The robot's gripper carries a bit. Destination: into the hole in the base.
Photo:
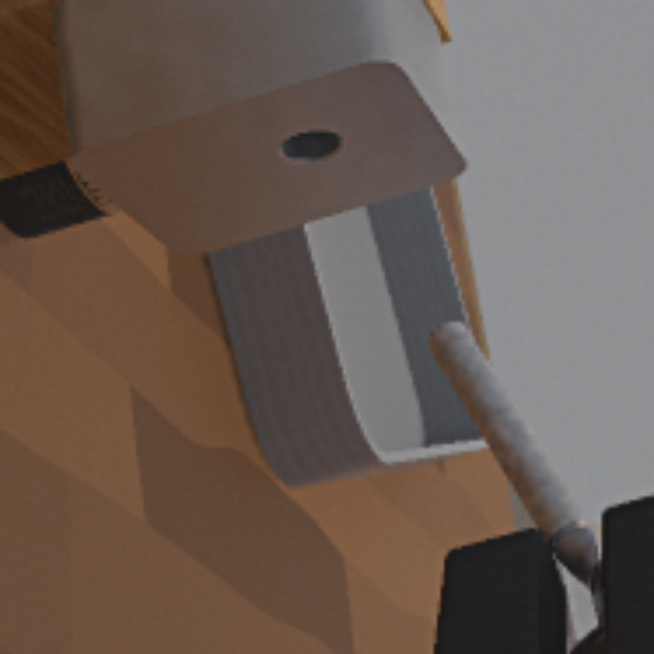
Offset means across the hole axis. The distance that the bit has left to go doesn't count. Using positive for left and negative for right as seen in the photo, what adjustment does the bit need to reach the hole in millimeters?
+9 mm
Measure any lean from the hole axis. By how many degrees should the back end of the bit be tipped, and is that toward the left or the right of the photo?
17°, toward the left.
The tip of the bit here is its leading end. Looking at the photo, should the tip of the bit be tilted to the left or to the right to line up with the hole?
To the right.
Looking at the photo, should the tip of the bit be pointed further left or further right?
It should be pointed further right.
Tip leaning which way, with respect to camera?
Away from the camera.
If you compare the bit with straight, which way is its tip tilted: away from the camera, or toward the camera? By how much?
Away from the camera, 13 degrees
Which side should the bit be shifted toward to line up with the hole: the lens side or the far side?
the lens side
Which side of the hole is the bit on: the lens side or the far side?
the far side
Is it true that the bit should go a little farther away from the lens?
No
